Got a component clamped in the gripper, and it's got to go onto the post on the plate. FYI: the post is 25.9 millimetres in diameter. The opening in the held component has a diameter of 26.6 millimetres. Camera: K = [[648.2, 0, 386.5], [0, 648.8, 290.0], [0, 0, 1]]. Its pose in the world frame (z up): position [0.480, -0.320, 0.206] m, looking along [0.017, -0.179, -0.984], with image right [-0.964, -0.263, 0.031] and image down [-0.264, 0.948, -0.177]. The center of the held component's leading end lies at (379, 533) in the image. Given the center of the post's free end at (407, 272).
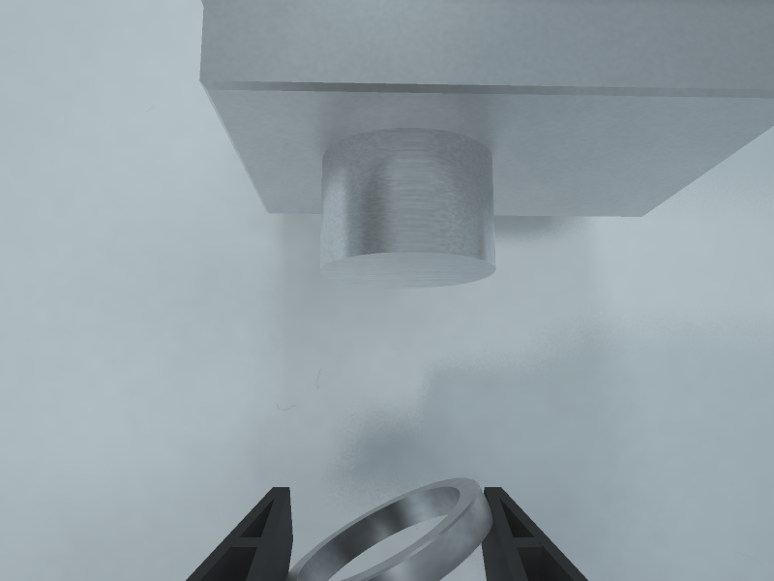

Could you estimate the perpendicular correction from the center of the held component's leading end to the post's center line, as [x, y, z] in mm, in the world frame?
[-3.9, -1.1, 5.8]
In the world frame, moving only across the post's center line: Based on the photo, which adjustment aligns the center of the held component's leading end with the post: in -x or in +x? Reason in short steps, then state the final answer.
Move right ≈ 4.2 mm, along [-0.96, -0.26, 0.04]
Move away from the camera ≈ -5.6 mm, along [-0.04, -0.01, -1.00]
x: 4.2 × -0.96 + -5.6 × -0.04 = -3.8 mm
So: -x
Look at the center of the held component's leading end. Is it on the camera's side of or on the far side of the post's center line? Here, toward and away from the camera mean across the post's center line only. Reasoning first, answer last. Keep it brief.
Leading end at (379, 533), post at (407, 272)
Gap along the axis ≈ 37.9 mm
Pushed straight on, it lands at (379, 279)
Its miss has a component of 7.3 px away from the camera
Scale that way ≈ 1.3 px/mm
Offset = 7.3 / 1.3 = 5.6 mm
So: Far side
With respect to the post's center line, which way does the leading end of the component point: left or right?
Left
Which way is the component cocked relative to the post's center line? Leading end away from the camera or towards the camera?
Towards
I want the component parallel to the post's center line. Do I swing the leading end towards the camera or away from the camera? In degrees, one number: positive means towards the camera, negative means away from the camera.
-6
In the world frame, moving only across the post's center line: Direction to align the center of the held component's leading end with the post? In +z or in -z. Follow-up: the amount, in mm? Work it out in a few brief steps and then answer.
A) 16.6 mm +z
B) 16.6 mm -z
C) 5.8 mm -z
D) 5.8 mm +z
Move right ≈ 4.2 mm, along [-0.96, -0.26, 0.04]
Move away from the camera ≈ -5.6 mm, along [-0.04, -0.01, -1.00]
z: 4.2 × 0.04 + -5.6 × -1.0 = 5.8 mm
So: D
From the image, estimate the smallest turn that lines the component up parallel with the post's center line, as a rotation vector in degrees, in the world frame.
[5, 1, -27]
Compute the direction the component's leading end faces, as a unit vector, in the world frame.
[0.67, -0.74, 0.08]
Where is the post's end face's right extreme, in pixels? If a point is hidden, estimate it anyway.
(494, 272)
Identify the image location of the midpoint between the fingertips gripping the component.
(387, 513)
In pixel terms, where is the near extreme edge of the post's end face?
(409, 251)
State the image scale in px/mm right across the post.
6.7
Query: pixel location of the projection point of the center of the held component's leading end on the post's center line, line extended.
(408, 540)
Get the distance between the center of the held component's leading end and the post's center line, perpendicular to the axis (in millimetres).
7.0 mm
